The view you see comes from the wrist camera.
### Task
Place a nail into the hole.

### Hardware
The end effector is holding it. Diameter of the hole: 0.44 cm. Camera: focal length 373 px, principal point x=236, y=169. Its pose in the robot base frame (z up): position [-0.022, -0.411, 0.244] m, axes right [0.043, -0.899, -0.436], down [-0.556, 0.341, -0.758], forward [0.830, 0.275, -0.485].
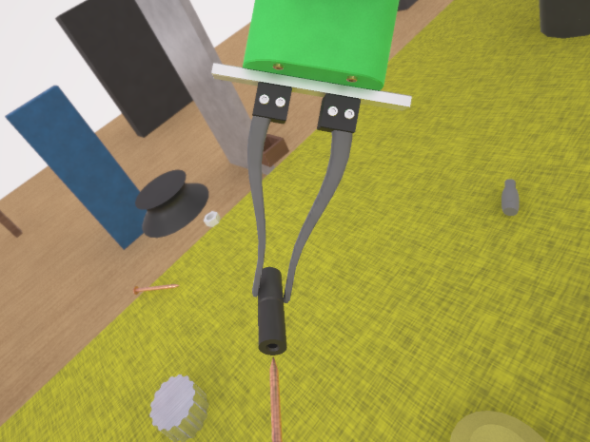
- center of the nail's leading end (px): x=273, y=357
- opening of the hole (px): x=272, y=347
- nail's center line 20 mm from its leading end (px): x=275, y=407
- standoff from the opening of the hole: 4.4 mm
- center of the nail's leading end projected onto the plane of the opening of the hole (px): x=272, y=347
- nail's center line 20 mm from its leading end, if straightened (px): x=275, y=407
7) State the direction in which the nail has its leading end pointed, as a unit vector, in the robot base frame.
[1.00, 0.00, 0.01]
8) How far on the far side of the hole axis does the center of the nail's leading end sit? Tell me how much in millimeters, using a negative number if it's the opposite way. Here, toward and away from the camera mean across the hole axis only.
0.0
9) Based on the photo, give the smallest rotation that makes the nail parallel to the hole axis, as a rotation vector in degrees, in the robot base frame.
[0, 0, 0]
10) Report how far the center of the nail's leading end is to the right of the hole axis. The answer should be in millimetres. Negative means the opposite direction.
0.1
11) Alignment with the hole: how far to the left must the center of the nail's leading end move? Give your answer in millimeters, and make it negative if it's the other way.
0.1
